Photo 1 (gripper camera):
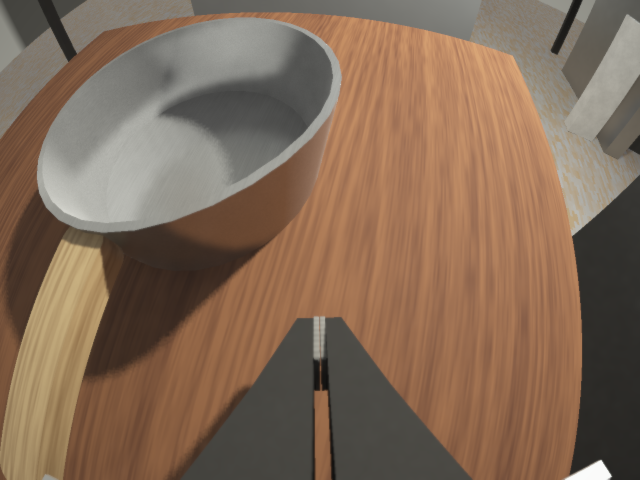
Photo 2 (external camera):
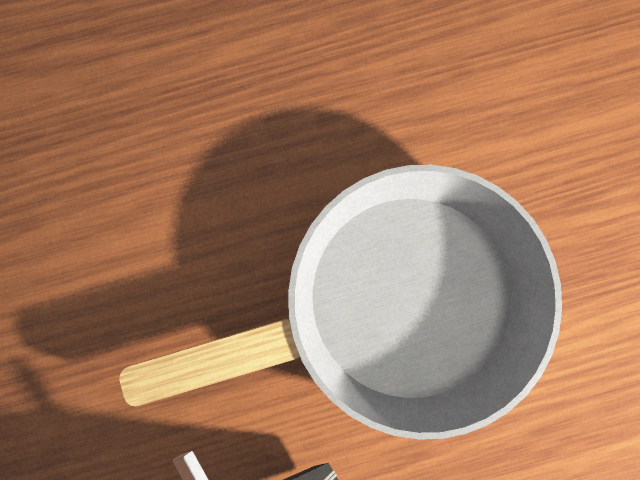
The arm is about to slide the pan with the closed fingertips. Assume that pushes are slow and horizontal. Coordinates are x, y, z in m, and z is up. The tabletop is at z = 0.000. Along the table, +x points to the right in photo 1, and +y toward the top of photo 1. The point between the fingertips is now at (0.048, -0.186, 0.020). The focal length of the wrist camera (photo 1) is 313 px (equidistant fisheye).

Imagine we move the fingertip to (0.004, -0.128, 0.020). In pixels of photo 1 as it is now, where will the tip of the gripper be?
(219, 194)

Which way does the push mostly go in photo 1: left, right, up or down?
up

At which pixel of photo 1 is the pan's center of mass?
(188, 146)

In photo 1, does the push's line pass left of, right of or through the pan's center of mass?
Through it

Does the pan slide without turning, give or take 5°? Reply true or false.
true
